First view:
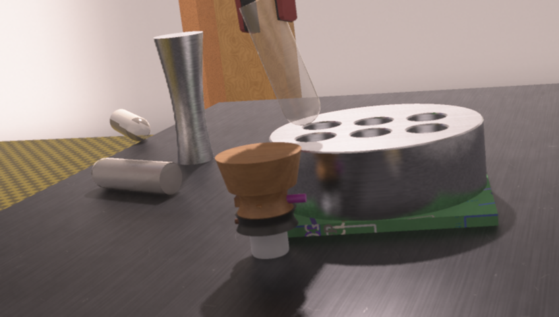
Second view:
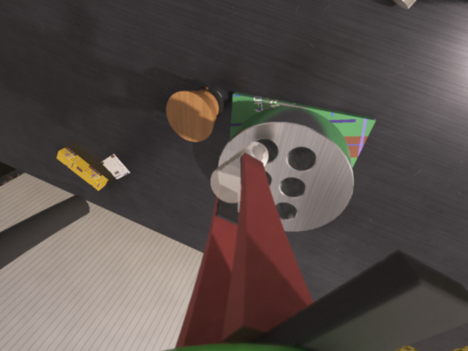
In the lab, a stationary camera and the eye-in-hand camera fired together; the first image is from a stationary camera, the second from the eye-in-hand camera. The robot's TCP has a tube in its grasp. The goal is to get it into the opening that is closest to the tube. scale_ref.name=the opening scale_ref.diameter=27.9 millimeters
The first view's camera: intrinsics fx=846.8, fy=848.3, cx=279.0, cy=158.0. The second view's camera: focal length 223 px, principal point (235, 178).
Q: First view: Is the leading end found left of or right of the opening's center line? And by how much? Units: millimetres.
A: left, 4 mm

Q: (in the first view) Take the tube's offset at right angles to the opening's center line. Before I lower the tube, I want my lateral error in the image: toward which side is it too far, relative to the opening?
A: The left.
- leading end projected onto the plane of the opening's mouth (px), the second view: (259, 147)
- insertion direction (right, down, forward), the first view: [0.12, 0.97, 0.23]
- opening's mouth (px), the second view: (264, 151)
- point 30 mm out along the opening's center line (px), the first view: (310, 94)
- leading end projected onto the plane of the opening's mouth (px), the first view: (310, 139)
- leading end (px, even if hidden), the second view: (257, 152)
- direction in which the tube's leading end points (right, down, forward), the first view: [0.39, 0.90, 0.18]
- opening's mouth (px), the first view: (315, 136)
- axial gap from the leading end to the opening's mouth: 11 mm
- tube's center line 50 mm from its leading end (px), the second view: (244, 166)

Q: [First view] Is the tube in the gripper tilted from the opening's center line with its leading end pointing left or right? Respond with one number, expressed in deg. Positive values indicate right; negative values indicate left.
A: 16

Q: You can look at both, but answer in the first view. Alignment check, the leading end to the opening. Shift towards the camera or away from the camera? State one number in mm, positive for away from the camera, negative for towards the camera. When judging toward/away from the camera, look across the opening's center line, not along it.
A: 5

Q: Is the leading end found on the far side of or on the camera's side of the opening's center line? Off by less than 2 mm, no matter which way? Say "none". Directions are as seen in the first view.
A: camera's side

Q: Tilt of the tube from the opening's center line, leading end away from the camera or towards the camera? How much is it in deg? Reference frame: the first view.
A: towards, 2 degrees
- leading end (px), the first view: (308, 123)
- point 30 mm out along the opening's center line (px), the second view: (257, 166)
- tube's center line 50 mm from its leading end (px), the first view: (280, 55)
